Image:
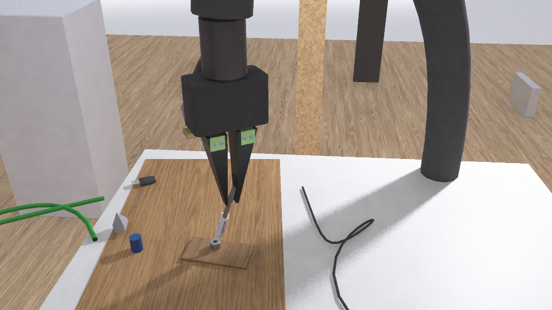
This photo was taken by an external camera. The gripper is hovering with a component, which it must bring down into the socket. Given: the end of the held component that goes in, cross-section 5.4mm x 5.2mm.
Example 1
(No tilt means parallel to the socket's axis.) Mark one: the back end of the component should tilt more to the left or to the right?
left
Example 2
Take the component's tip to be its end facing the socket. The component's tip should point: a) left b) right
b
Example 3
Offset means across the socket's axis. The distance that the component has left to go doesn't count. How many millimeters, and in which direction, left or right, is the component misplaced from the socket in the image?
3 mm, right
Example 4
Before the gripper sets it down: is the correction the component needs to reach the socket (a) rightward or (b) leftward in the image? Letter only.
b
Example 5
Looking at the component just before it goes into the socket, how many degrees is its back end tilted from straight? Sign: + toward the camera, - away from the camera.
+4.9°
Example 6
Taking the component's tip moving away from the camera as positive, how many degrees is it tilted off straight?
4.9°
